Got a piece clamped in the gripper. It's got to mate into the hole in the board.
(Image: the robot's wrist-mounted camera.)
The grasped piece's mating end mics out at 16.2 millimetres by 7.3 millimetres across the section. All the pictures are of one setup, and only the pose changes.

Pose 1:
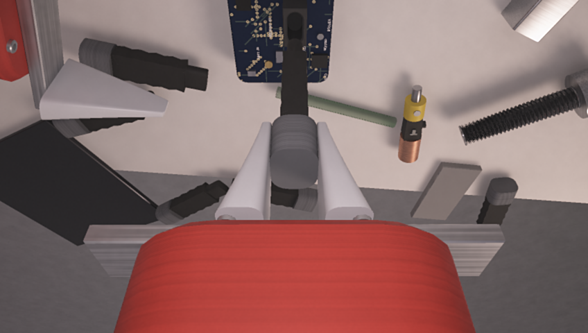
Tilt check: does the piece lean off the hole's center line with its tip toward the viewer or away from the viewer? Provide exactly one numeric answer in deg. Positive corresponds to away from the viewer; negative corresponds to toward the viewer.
0

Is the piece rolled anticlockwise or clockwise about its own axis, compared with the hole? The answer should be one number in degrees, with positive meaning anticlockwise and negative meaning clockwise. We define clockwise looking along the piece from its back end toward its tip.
0
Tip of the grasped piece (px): x=294, y=53
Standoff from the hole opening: 23 mm

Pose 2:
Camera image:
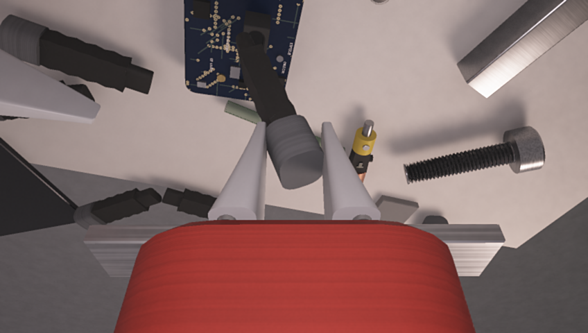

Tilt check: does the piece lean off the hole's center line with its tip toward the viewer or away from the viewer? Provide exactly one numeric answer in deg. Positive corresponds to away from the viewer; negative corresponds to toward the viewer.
-3

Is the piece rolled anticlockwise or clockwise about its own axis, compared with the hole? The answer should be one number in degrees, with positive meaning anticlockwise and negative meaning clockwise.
15
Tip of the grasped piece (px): x=244, y=46
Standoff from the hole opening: 8 mm

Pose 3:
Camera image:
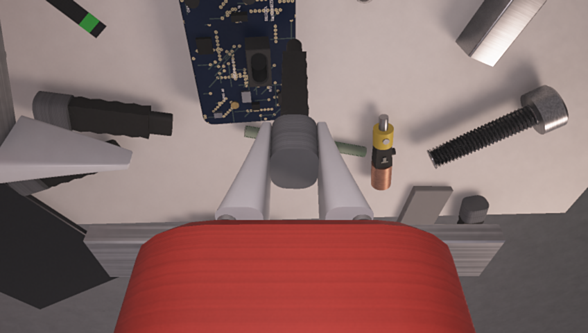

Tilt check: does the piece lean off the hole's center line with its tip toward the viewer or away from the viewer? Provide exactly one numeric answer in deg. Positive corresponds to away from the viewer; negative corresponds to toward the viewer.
-3

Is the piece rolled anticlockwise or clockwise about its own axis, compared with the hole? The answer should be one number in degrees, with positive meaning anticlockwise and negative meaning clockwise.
-1
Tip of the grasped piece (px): x=294, y=53
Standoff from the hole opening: 10 mm
